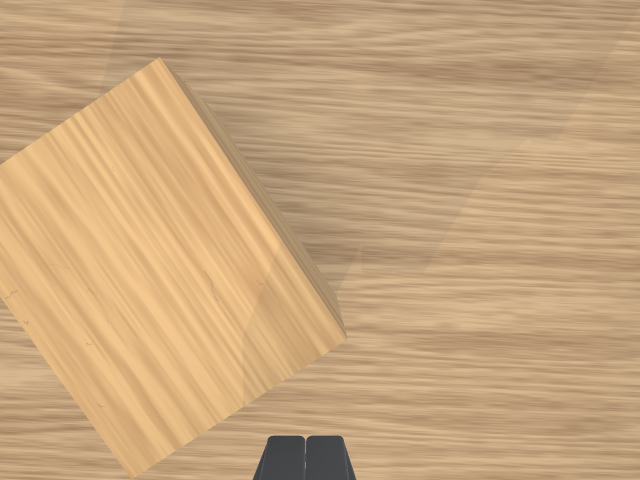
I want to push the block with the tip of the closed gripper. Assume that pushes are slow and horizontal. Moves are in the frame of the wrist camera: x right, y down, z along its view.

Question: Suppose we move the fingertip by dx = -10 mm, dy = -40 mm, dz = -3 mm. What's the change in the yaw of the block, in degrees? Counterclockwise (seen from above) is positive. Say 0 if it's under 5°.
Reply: 16

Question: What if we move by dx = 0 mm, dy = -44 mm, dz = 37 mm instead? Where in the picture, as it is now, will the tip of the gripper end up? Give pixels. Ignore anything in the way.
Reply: (309, 284)

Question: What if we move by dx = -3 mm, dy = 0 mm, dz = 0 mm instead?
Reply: (292, 479)

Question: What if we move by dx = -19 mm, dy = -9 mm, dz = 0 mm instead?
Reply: (225, 442)

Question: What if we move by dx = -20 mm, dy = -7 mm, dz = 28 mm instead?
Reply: (242, 406)
